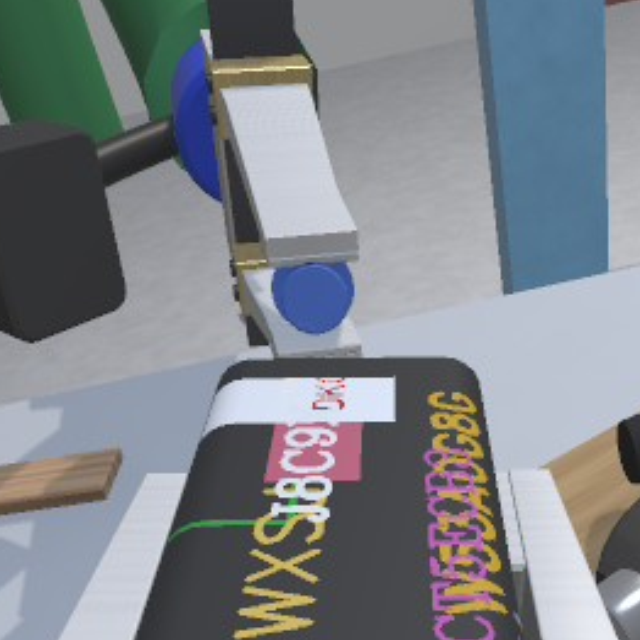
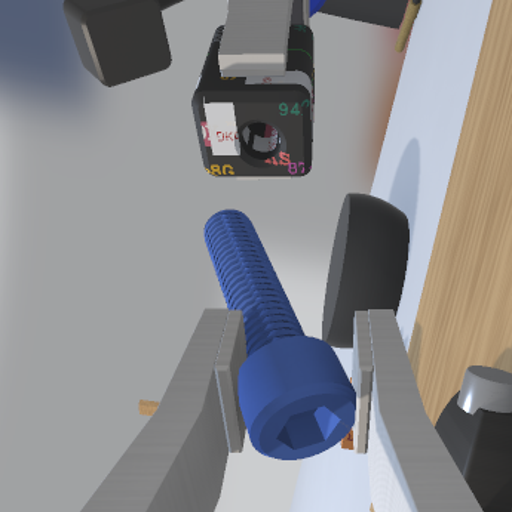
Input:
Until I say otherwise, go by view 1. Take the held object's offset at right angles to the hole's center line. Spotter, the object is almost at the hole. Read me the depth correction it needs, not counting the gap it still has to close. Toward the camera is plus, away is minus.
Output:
-0.6 mm

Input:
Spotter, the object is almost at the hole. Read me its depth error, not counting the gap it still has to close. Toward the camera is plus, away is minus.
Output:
+0.6 mm

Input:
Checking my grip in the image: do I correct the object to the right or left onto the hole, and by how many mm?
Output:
Right, 10.1 mm

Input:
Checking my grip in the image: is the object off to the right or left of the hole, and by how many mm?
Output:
Left, 10.1 mm

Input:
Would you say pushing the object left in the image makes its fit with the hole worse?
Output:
Yes

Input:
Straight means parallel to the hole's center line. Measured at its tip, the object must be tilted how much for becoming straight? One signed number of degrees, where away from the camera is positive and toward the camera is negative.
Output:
+20°

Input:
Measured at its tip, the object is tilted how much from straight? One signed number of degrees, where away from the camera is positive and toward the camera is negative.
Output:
-20°

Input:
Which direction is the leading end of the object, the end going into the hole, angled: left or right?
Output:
right

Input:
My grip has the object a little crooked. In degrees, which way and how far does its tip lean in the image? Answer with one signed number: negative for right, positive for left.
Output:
-3°
